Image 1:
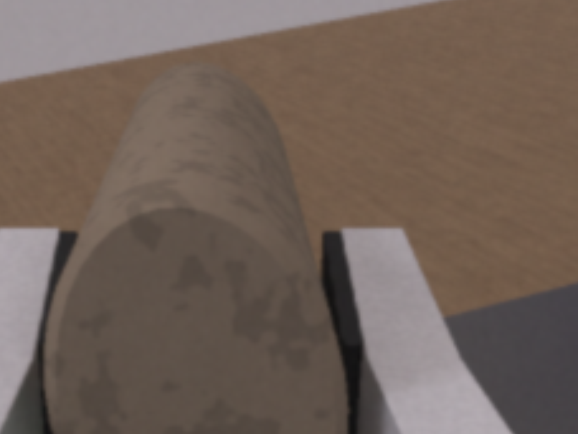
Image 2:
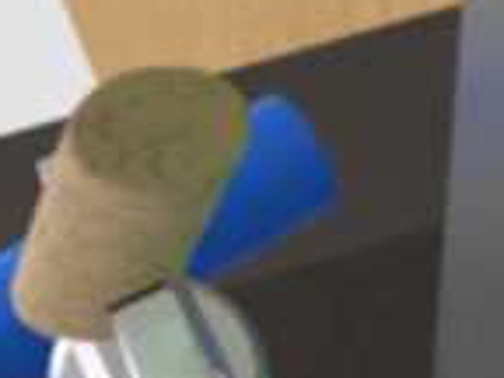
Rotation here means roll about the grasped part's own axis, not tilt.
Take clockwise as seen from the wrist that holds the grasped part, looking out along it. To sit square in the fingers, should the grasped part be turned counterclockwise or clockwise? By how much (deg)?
10° clockwise
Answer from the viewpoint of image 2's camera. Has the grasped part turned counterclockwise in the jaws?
no
